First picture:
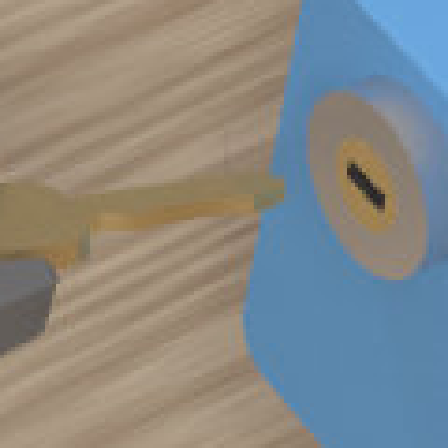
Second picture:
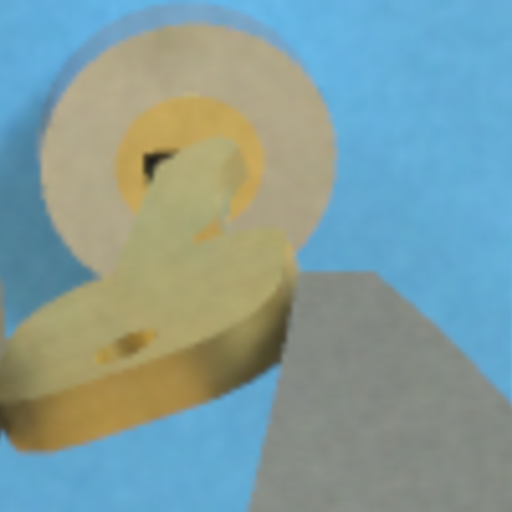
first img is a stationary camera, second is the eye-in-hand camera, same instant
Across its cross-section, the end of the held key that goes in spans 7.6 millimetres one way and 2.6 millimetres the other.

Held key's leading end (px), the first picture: x=282, y=188
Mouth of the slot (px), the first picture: x=366, y=185
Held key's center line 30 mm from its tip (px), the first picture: x=75, y=218
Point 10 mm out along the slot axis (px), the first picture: x=306, y=210
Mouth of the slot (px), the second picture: x=189, y=166
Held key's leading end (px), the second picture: x=210, y=153
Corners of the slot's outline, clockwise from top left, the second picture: x=143, y=153, x=234, y=145, x=235, y=179, x=145, y=186
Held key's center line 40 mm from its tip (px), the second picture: x=149, y=336
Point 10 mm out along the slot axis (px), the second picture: x=201, y=209
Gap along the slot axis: 15.6 mm
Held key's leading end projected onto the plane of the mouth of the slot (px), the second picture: x=191, y=90
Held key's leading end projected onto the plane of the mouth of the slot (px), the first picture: x=376, y=150
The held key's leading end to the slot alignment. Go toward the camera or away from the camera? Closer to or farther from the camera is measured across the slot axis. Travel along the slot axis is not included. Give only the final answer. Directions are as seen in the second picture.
Away
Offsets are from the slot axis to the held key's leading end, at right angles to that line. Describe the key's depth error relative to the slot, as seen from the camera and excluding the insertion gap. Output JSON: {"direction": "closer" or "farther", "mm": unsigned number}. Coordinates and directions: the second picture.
{"direction": "closer", "mm": 7.0}
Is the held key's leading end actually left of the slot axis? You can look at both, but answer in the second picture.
No
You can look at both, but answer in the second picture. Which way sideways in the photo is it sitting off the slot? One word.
right
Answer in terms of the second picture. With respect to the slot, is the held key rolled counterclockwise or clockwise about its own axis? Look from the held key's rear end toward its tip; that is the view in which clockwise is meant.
Counterclockwise
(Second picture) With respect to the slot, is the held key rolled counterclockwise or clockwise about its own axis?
Counterclockwise
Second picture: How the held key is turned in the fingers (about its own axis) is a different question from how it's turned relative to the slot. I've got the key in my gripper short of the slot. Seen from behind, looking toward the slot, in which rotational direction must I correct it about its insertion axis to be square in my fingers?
Clockwise
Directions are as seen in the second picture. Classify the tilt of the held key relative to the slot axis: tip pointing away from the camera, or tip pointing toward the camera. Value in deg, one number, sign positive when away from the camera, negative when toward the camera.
+8
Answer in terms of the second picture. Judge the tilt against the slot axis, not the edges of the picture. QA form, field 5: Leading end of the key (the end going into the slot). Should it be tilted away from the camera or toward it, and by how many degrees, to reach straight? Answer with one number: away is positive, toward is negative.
-8°
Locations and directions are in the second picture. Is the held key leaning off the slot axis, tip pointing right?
Yes
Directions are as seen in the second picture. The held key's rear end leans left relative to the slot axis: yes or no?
Yes
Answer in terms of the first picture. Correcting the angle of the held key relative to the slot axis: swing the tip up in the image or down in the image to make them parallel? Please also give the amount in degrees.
Up, 13°
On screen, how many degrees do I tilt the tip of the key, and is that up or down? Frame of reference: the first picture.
13°, up
